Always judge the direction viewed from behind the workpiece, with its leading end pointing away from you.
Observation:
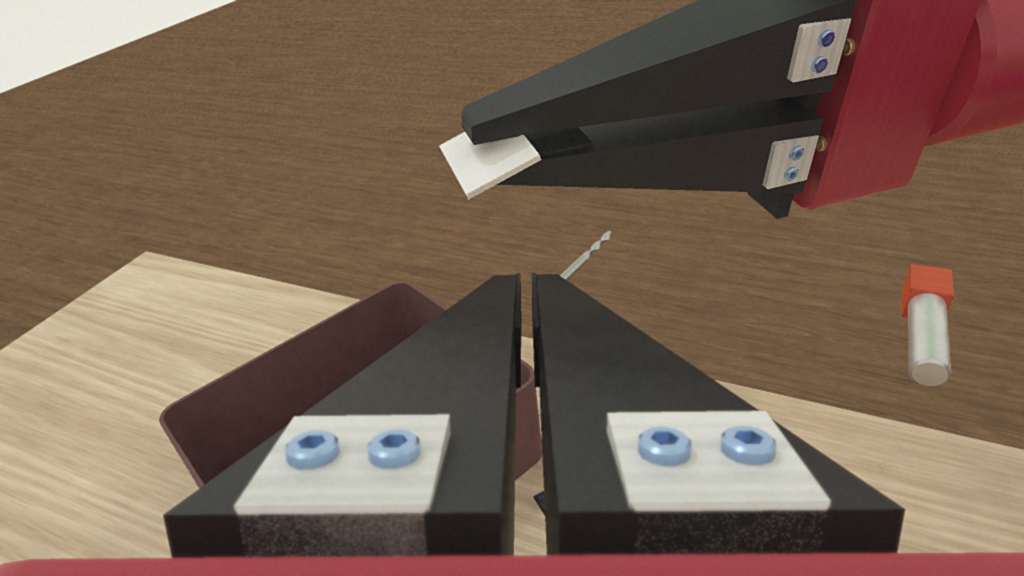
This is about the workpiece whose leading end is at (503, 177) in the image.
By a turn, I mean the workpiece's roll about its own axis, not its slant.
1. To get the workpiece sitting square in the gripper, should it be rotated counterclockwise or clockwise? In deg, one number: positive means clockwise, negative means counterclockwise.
-19
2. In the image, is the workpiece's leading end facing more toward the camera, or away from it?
toward
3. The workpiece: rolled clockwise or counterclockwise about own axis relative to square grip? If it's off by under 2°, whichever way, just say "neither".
clockwise
